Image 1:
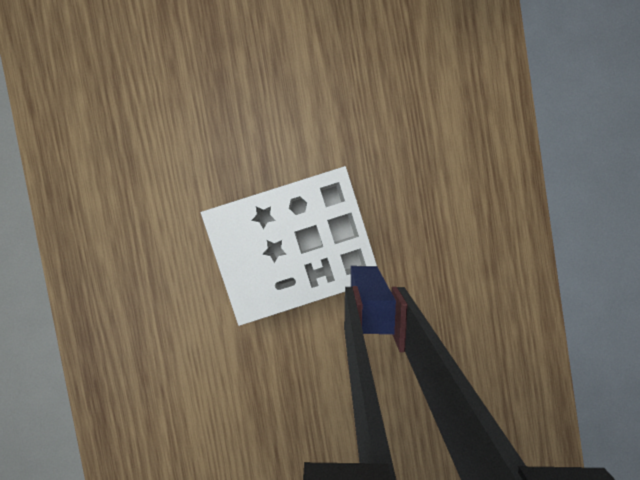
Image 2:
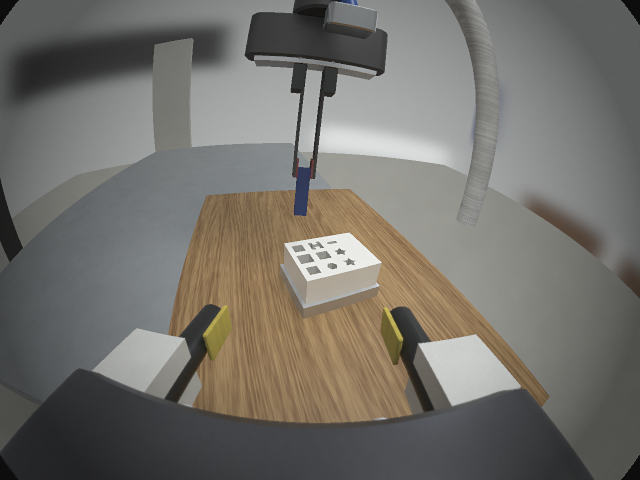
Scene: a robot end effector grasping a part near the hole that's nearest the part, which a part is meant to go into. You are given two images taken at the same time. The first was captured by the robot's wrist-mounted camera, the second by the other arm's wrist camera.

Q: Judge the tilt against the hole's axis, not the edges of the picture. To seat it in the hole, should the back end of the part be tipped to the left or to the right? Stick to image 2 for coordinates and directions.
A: left
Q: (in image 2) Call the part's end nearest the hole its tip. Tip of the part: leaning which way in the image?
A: Left
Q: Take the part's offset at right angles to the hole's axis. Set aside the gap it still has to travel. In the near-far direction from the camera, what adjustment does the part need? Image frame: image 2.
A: Move it nearer the camera.
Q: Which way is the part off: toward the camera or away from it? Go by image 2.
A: Away from the camera, 4.5 mm.
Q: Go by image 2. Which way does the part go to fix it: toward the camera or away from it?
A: Toward the camera, 4.5 mm.
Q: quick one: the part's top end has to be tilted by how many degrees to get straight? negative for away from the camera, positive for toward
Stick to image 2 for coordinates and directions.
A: +8°
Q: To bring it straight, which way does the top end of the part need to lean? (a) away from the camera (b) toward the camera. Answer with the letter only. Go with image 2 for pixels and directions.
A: b
